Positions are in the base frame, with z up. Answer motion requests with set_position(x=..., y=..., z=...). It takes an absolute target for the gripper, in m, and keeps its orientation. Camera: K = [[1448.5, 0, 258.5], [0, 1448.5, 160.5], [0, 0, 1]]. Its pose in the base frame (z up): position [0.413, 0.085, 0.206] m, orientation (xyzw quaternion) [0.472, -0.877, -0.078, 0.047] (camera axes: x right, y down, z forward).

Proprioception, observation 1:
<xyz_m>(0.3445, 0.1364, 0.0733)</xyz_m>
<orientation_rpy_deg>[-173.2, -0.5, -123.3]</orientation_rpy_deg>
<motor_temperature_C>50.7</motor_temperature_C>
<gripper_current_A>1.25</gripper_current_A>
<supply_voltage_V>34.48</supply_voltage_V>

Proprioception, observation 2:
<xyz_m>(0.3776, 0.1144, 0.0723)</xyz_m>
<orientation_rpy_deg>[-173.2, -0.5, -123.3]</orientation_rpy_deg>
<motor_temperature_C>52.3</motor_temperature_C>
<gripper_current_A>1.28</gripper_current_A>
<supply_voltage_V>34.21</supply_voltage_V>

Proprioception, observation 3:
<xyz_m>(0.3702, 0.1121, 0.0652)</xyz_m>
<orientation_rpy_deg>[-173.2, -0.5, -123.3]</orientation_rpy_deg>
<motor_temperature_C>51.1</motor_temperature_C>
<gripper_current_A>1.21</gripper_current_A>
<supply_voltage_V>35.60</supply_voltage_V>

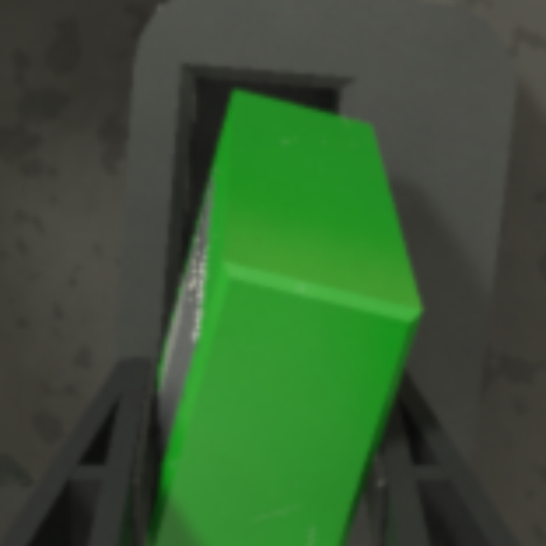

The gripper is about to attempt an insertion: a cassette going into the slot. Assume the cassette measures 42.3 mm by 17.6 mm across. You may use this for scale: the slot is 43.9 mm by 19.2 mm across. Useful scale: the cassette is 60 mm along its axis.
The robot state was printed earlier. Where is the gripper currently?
(0.3702, 0.1121, 0.0652)
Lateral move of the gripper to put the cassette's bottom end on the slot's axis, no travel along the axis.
set_position(x=0.3705, y=0.1127, z=0.0652)
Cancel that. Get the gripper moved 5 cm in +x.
set_position(x=0.4202, y=0.1121, z=0.0652)
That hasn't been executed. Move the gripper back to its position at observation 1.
set_position(x=0.3445, y=0.1364, z=0.0733)
